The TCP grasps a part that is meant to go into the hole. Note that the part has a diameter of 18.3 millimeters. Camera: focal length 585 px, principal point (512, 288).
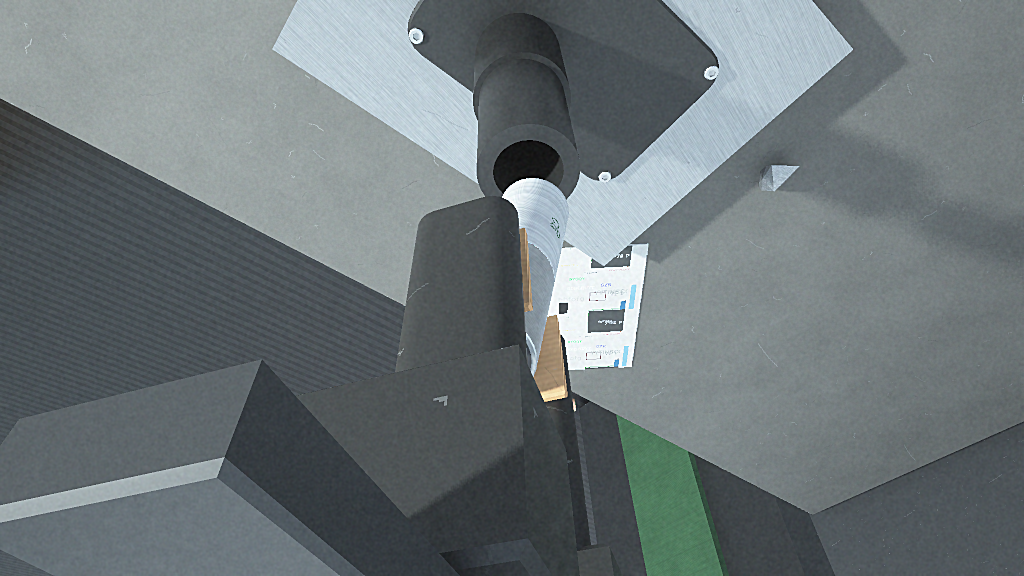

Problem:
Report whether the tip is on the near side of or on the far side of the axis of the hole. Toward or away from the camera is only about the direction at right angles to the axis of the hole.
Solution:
far side

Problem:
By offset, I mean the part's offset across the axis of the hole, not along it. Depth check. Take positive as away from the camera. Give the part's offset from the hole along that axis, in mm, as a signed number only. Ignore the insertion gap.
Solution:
+4

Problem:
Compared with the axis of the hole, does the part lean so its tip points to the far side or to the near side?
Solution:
far side

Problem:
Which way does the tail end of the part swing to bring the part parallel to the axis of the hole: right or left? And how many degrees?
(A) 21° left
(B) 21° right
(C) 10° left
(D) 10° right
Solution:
D

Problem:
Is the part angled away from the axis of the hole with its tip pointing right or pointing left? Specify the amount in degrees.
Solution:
10° right
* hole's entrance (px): (528, 172)
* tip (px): (534, 211)
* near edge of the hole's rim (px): (525, 140)
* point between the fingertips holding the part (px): (498, 287)
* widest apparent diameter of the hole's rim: 71 px
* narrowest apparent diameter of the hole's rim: 61 px
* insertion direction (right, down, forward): [-0.03, -0.67, 0.74]
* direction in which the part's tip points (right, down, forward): [0.16, -0.49, 0.86]
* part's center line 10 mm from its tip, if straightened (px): (536, 233)
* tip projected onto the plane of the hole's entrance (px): (531, 184)
